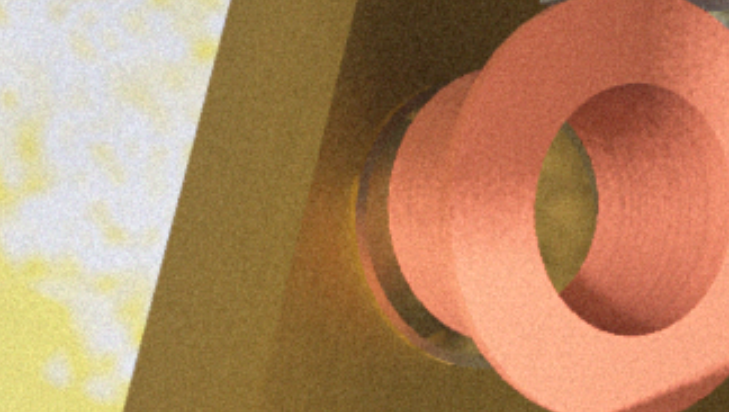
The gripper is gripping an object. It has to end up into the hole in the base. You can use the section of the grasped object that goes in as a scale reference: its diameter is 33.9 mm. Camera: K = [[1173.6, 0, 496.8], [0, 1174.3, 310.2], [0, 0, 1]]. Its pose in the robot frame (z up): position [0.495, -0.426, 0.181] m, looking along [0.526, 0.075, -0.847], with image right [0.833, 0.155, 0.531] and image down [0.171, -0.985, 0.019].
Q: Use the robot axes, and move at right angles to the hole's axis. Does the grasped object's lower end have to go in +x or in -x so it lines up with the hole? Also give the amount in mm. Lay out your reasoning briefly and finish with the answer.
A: Move down in the image ≈ 1.8 mm, along [0.29, -0.96, 0.00]
Move away from the camera ≈ -0.9 mm, along [0.96, 0.29, 0.00]
x: 1.8 × 0.29 + -0.9 × 0.96 = -0.3 mm
Answer: -x, 0.3 mm
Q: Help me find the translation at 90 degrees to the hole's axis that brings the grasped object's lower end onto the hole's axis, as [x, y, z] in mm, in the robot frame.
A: [-0.3, -2.0, 0.0]
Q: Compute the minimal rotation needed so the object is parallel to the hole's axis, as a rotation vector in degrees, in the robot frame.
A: [-4, -1, 0]
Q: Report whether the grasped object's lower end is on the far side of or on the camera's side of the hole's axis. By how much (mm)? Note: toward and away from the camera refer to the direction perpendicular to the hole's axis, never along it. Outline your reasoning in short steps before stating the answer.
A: Leading end at x=511, y=206, hole at x=487, y=223
Gap along the axis ≈ 4.5 mm
Pushed straight in, it lands at x=492, y=208
Its miss has a component of 5.9 px away from the camera
Scale that way ≈ 6.73 px/mm
Offset = 5.9 / 6.73 = 0.9 mm
Answer: far side, 0.9 mm
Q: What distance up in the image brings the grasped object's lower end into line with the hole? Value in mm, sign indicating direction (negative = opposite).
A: -1.8
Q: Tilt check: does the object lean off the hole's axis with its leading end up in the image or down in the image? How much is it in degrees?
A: up, 4 degrees
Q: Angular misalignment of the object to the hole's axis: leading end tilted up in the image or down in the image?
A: up
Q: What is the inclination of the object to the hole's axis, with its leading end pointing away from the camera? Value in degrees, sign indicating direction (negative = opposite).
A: 1
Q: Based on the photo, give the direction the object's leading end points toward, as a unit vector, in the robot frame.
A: [-0.01, 0.08, -1.00]
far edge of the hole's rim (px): x=595, y=212
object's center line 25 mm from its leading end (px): x=639, y=211
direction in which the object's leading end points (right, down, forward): [-0.53, -0.10, 0.85]
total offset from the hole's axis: 2.0 mm
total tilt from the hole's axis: 4 degrees
